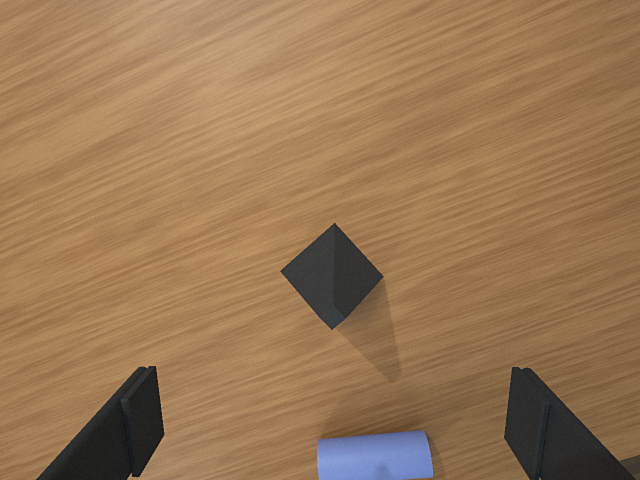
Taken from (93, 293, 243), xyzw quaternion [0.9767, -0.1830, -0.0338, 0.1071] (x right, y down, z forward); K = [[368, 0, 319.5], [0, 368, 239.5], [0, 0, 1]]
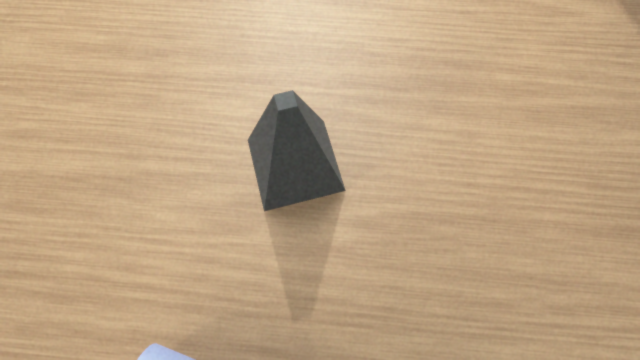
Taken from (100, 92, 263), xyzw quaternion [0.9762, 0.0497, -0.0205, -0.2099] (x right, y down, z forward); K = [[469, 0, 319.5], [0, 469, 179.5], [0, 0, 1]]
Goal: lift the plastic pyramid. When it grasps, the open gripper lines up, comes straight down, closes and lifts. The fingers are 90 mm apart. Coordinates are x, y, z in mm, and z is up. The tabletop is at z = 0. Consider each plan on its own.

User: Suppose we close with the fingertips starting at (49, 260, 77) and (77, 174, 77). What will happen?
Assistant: The fingers miss it, and close on air.

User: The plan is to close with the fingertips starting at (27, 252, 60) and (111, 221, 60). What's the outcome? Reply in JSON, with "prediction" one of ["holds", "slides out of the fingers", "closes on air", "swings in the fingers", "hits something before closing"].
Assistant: {"prediction": "slides out of the fingers"}

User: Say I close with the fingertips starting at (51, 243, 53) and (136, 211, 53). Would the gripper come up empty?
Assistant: Yes

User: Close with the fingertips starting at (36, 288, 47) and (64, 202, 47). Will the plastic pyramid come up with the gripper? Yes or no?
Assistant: Yes

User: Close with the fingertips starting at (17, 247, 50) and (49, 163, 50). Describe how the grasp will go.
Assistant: The fingers miss it, and close on air.

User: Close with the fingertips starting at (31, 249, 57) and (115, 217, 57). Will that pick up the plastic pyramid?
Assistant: No.

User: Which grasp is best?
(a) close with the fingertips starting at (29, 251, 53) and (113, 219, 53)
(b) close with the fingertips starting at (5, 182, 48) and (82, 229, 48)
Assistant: (b)
